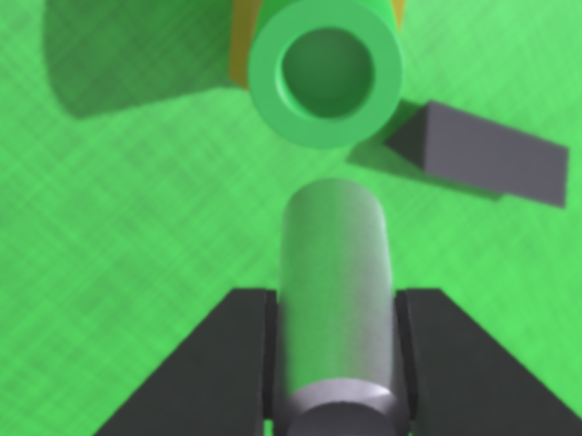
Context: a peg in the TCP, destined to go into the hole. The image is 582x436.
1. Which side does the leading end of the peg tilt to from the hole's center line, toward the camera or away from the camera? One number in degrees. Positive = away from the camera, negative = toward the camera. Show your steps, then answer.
If it were straight, the peg would be seen about 27° from end-on
It's seen about 30° from end-on
Its back end leans 30 - 27 = 3° away from the camera, so its leading end points toward the camera
Answer: -3

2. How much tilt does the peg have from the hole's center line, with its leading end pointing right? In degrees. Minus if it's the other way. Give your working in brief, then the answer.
Leading end at (332, 217)
50 mm back along its center line: (339, 401)
If it were straight, that would be at (333, 387)
The difference has a component of 6.2 px right
At about 7.34 px/mm, that's 6.2 / 7.34 = 0.8 mm
Its back end leans asin(0.8 / 50) = 1° that way, so its leading end points left
Answer: -1

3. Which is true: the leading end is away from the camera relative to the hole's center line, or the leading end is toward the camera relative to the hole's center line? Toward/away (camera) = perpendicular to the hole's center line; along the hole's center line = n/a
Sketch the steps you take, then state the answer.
Leading end at (332, 217), hole at (325, 76)
Gap along the axis ≈ 39.1 mm
Pushed straight in, it lands at (331, 135)
Its miss has a component of 59.1 px away from the camera
Scale that way ≈ 4.53 px/mm
Offset = 59.1 / 4.53 = 13.0 mm
Answer: Away
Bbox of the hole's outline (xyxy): [279, 29, 371, 120]
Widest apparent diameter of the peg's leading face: 79 px
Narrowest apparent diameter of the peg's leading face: 69 px
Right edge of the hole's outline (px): (371, 75)
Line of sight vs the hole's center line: 19°
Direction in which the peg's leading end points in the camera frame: [0.01, -0.60, 0.80]
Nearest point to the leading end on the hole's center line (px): (325, 150)
